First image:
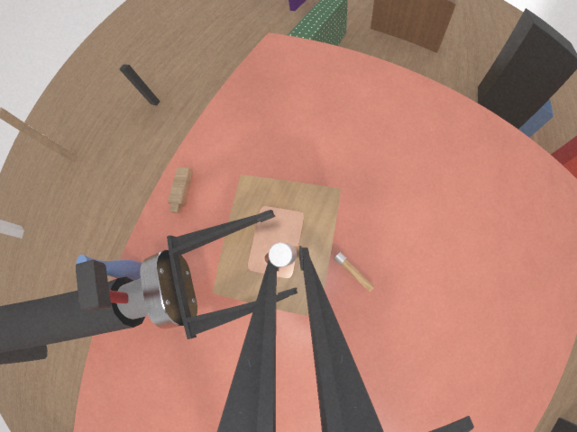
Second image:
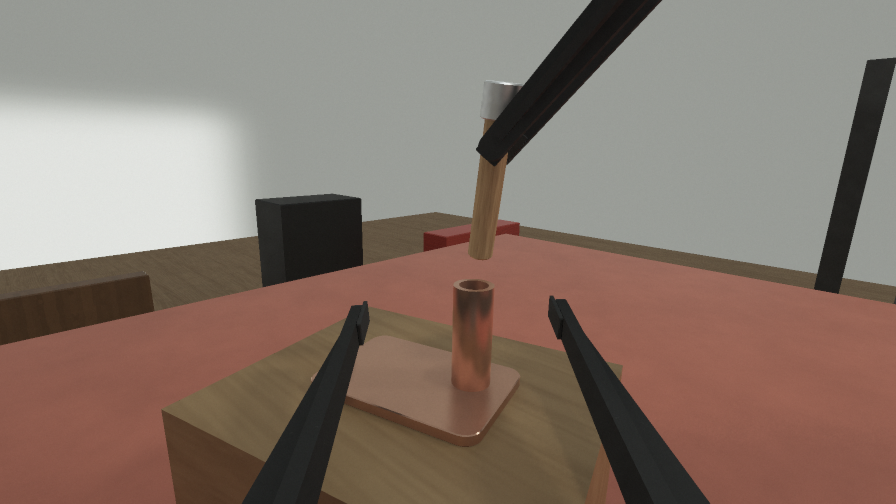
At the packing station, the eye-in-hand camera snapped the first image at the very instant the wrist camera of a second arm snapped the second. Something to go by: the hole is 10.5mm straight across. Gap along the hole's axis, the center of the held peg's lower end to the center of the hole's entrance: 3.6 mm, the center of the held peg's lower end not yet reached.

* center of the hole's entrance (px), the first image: (270, 258)
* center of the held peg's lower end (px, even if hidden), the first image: (303, 252)
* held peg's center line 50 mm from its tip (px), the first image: (287, 254)
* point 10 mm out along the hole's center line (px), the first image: (268, 257)
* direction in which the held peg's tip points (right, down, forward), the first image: [0.27, 0.11, 0.96]
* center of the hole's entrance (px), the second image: (473, 284)
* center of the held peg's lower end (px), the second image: (479, 255)
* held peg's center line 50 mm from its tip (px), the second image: (497, 131)
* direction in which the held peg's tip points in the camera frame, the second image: [-0.10, 0.91, 0.40]
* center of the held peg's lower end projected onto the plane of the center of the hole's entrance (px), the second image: (479, 264)
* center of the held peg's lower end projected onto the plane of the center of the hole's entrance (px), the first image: (303, 252)
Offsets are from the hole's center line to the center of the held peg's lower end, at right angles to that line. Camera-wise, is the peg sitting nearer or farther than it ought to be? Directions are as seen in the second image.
farther
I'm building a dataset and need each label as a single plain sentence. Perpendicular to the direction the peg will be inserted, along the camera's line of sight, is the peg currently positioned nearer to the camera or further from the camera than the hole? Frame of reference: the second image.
It is positioned further from the camera.
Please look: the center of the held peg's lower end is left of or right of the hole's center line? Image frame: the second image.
right
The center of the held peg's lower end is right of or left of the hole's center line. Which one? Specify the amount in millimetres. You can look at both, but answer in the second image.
right, 1.8 mm
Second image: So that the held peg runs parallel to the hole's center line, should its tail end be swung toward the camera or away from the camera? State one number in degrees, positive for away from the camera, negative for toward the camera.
9
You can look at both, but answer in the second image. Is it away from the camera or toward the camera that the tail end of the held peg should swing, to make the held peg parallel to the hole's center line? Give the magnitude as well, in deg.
away, 9°
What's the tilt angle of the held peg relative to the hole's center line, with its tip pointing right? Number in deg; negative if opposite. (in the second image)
-5
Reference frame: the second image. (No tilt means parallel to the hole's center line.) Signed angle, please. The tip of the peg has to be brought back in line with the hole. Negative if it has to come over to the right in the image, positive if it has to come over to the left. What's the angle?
-5°
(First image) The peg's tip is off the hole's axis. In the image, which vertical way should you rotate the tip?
Down
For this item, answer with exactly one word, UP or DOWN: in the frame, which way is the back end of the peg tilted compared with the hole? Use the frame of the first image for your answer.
DOWN
